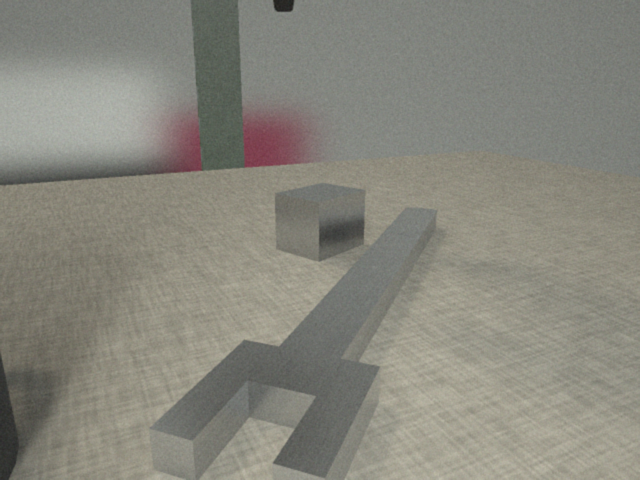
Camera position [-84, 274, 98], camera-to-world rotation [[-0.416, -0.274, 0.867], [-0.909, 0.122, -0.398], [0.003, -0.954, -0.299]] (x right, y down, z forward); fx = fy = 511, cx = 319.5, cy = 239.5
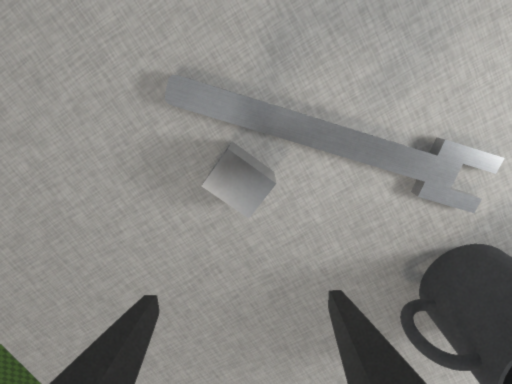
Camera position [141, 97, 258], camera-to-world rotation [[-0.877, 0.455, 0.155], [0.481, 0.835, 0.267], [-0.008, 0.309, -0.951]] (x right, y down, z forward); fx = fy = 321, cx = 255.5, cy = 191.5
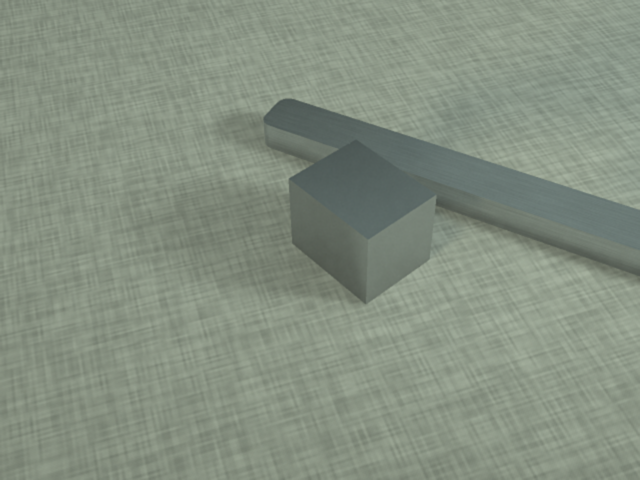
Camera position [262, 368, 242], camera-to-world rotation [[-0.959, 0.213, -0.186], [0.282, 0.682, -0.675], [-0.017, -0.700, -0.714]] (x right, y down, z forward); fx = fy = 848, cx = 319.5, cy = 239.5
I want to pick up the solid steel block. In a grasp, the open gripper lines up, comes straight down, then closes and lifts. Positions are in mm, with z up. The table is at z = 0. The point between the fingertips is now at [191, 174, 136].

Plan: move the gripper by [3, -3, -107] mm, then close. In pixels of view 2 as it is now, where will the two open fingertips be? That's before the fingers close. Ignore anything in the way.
[194, 212] and [293, 209]

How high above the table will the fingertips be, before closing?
29 mm

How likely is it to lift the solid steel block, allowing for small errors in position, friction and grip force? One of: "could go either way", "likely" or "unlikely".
unlikely

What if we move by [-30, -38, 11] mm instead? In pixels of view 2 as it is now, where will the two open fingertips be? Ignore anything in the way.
[159, 214] and [365, 208]

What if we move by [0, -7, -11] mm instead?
[157, 277] and [317, 273]
